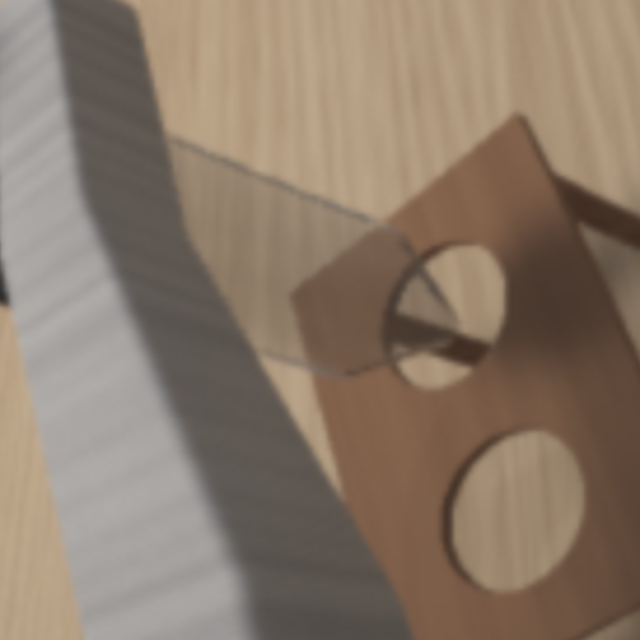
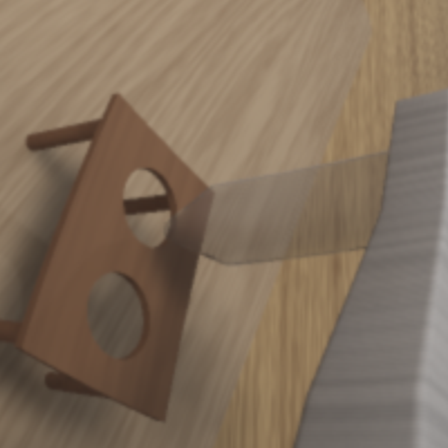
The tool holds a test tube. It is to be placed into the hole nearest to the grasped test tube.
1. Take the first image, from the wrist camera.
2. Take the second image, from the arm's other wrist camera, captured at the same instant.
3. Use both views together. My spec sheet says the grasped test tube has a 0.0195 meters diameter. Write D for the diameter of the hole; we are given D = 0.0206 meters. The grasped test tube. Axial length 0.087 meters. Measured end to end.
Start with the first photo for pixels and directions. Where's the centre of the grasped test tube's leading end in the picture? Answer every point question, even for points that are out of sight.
[444, 328]
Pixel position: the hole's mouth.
[441, 314]
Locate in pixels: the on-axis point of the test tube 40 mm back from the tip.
[217, 250]
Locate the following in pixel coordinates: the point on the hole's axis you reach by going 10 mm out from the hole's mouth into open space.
[394, 297]
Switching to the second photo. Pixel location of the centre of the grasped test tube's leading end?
[169, 231]
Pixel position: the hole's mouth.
[151, 207]
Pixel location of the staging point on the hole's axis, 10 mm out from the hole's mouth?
[181, 203]
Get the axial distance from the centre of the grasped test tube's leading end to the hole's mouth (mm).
5.8 mm
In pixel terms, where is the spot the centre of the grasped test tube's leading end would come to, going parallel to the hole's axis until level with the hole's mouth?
[152, 232]
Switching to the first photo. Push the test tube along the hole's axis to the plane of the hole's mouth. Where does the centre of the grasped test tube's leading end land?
[470, 337]
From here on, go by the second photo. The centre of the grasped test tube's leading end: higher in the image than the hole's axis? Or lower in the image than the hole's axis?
lower
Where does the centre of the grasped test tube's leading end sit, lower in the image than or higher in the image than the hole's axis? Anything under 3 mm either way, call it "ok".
lower
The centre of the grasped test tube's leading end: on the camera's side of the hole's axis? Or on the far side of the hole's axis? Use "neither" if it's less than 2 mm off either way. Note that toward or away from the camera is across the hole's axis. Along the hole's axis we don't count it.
neither
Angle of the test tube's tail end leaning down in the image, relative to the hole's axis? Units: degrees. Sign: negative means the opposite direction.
0
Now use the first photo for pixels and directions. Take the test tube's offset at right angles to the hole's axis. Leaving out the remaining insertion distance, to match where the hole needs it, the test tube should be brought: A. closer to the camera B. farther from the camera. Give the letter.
B
